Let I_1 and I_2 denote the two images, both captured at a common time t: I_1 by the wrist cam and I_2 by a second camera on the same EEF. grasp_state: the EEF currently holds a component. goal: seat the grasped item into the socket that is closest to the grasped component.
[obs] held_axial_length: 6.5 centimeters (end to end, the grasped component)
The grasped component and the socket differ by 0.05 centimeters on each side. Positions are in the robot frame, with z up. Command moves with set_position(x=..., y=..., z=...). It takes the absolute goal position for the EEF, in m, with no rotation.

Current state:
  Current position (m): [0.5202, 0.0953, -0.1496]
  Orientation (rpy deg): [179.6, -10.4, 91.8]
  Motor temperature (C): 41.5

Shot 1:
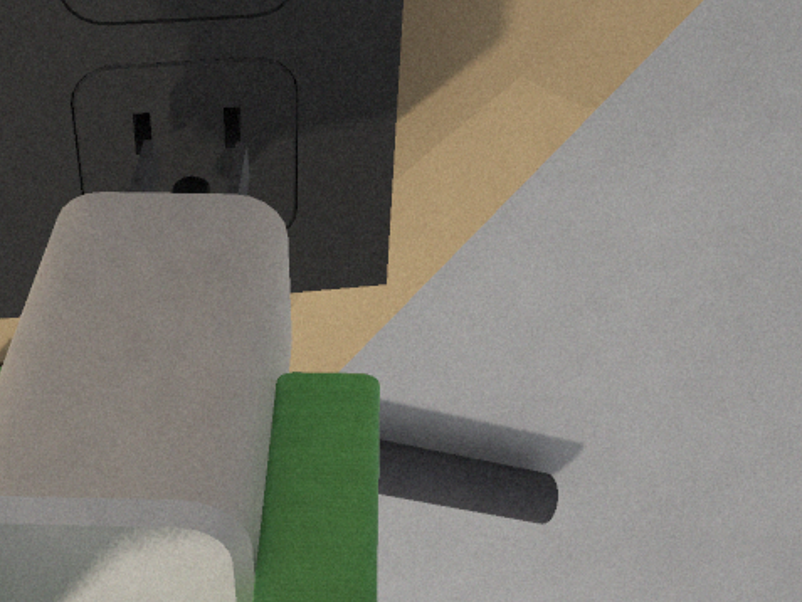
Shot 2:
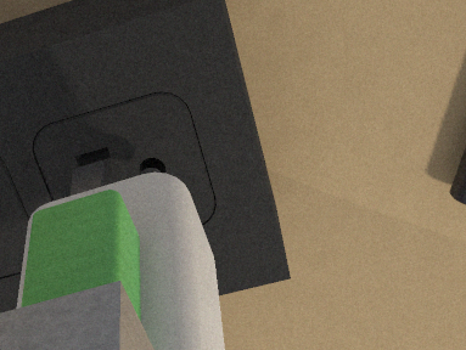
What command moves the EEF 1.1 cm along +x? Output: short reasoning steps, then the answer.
Now at [0.5202, 0.0953, -0.1496]
Move by [0.0110, 0.0000, 0.0000]
x: 0.5202 + 0.0110 = 0.5312
y: 0.0953 + 0.0000 = 0.0953
z: -0.1496 + 0.0000 = -0.1496
Final answer: set_position(x=0.5312, y=0.0953, z=-0.1496)
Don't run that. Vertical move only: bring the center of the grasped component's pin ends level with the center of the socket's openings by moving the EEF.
set_position(x=0.5202, y=0.0953, z=-0.1557)
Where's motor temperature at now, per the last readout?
41.5 C
